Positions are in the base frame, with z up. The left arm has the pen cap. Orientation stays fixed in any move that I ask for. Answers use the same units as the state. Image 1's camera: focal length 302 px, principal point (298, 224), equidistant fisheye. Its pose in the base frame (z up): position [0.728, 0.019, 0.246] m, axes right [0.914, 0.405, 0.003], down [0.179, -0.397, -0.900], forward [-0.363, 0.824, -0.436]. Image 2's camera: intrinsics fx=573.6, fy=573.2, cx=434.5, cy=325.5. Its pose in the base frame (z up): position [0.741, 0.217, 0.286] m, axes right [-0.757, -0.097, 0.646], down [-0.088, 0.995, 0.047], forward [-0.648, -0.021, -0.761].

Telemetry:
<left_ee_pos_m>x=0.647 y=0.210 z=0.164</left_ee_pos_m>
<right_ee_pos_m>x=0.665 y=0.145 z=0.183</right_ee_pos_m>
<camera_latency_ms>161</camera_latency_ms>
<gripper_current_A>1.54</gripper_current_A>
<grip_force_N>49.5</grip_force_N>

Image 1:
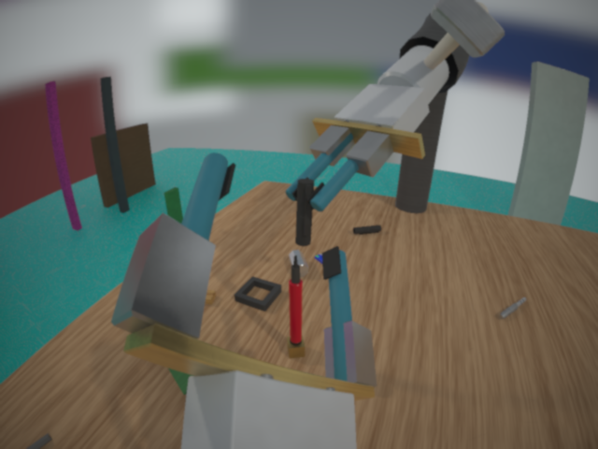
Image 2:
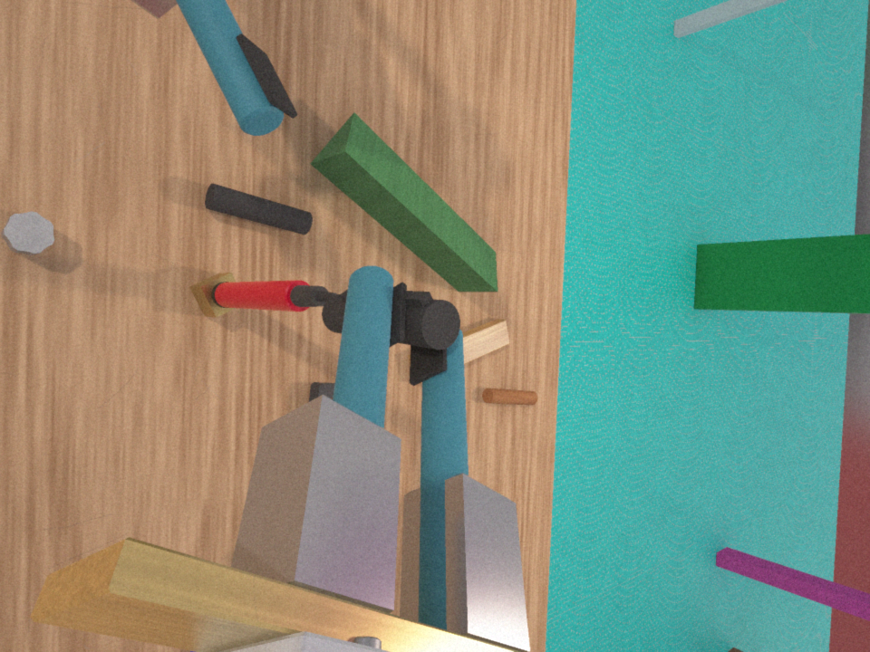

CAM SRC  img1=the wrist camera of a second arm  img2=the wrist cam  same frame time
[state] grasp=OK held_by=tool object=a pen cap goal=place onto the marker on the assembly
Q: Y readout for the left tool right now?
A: 0.210
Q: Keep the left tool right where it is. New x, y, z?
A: x=0.647 y=0.210 z=0.164
